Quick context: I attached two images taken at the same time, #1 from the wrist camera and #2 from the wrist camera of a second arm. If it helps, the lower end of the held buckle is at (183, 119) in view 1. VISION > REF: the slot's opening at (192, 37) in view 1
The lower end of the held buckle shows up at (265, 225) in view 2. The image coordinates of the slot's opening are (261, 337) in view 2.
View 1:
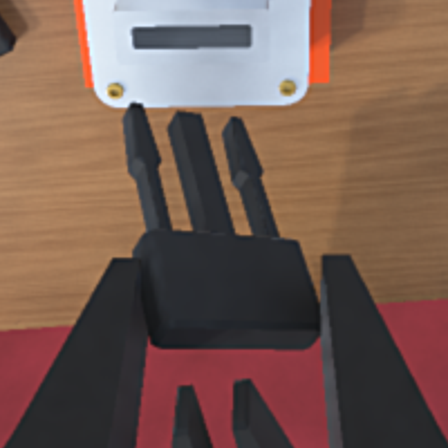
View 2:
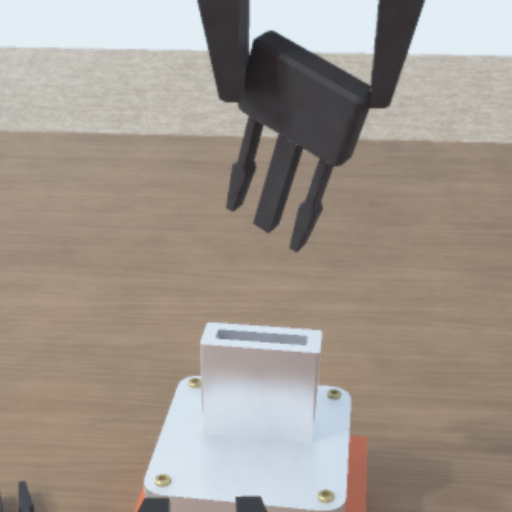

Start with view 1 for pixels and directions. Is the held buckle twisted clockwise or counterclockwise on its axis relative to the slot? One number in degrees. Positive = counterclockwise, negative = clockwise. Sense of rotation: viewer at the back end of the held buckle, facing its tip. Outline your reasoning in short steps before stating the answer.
Across its tip, its midline runs from (126, 111) to (237, 126)
Matched to the slot, that would run from (122, 129) to (243, 108)
So it's rolled about 25° clockwise
Answer: -25
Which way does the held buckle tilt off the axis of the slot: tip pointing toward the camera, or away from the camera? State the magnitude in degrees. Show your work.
Tip at (183, 119)
30 mm back along its center line: (218, 248)
If it were straight, that would be at (172, 216)
The difference has a component of 35.5 px away from the camera
At about 4.71 px/mm, that's 35.5 / 4.71 = 7.5 mm
Its back end leans asin(7.5 / 30) = 14° that way, so its tip points toward the camera
Answer: 14 deg toward
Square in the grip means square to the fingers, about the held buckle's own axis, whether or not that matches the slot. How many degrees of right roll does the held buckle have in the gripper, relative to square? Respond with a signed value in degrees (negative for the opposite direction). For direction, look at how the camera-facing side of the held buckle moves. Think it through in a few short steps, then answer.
Across its tip, its midline runs from (126, 111) to (237, 126)
Square in the fingers, that would run from (122, 131) to (243, 107)
So it's rolled about 27° right
Answer: 27
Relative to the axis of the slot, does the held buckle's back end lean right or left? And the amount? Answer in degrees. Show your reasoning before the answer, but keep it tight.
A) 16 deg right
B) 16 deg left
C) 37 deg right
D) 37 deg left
Tip at (183, 119)
30 mm back along its center line: (218, 248)
If it were straight, that would be at (172, 216)
The difference has a component of 50.1 px right
At about 6.03 px/mm, that's 50.1 / 6.03 = 8.3 mm
Its back end leans asin(8.3 / 30) = 16° that way, so its tip points left
Answer: A
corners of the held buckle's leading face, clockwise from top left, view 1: (130, 101), (243, 117), (232, 135), (121, 120)
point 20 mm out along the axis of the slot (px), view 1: (186, 82)
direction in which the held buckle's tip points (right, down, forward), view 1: [-0.24, -0.76, 0.61]
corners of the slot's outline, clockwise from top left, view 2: (217, 329), (308, 335), (307, 345), (214, 338)
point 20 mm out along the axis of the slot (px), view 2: (263, 273)
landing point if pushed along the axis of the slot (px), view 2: (262, 337)
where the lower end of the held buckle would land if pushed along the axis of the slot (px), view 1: (192, 37)
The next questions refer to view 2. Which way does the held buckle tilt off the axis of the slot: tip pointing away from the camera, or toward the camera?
away
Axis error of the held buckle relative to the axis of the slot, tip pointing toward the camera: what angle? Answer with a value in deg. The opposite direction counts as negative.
-19
